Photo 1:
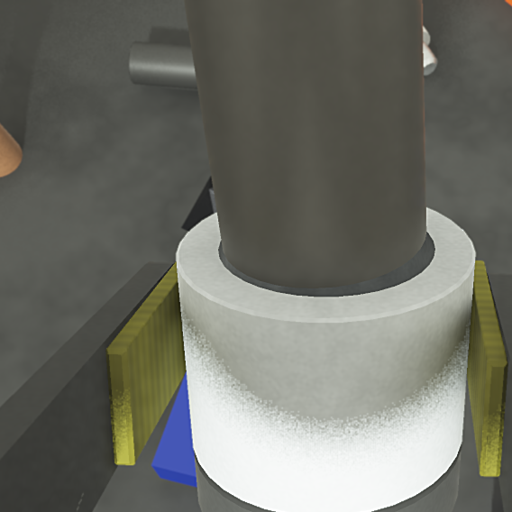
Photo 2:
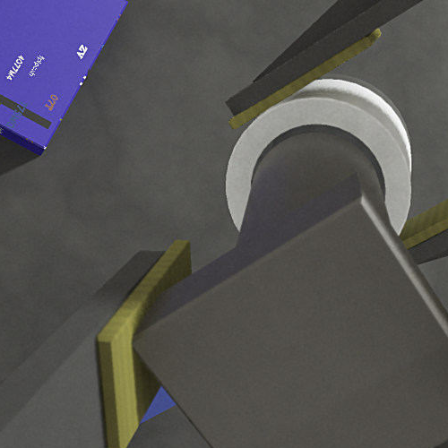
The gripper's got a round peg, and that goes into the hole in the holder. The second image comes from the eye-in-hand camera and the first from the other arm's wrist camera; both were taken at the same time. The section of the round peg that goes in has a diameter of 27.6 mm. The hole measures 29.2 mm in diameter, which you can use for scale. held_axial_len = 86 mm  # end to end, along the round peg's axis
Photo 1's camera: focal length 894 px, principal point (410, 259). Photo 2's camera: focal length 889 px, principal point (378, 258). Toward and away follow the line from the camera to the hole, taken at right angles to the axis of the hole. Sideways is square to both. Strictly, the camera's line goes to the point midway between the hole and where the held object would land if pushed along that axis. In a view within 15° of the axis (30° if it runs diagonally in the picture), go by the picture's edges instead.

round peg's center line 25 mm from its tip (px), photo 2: (316, 230)
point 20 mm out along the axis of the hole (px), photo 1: (326, 101)
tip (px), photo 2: (316, 196)
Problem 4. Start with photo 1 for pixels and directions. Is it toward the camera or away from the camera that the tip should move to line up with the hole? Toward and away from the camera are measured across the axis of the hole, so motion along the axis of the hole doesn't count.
toward
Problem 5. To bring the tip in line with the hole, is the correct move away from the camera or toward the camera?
toward
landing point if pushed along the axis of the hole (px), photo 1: (324, 243)
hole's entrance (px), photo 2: (318, 191)
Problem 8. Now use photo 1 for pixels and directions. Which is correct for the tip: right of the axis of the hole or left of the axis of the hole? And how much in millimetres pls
left, 0.4 mm
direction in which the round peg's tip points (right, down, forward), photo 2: [-0.07, -0.32, 0.94]
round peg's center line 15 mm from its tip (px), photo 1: (316, 129)
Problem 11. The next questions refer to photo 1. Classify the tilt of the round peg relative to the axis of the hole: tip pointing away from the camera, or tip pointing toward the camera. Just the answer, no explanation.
away
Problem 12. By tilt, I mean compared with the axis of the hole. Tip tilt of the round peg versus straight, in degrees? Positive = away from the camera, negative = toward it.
+5°
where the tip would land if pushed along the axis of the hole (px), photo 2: (316, 194)
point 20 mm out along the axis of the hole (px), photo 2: (308, 217)
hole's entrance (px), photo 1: (327, 245)
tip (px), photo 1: (324, 232)
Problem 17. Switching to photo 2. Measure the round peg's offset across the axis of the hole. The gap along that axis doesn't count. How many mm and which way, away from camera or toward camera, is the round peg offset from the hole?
0.7 mm away from the camera.
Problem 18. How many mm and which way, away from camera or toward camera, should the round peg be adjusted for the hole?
0.7 mm toward the camera.
